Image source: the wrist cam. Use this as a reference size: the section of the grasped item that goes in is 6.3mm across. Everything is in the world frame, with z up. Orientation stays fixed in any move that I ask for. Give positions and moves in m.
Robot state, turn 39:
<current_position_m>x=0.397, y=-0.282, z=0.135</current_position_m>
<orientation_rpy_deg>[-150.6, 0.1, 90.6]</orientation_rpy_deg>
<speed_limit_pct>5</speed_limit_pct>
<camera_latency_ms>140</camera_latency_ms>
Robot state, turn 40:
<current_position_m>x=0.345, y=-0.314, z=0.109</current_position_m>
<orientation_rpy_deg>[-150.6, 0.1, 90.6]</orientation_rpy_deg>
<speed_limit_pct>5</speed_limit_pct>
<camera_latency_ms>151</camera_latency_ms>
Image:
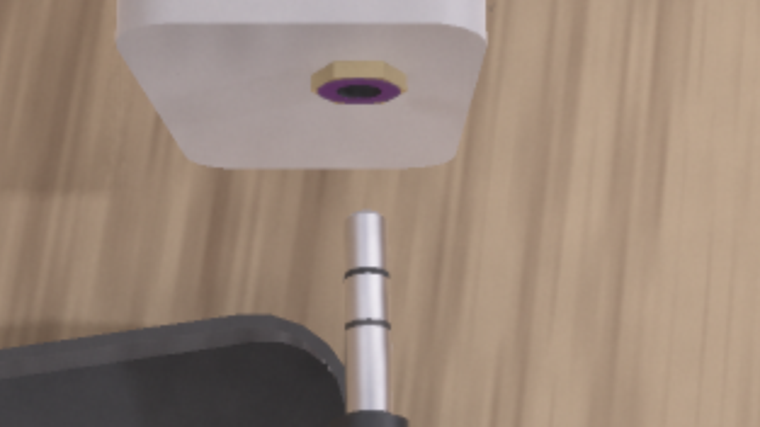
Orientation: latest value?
[-150.6, 0.1, 90.6]
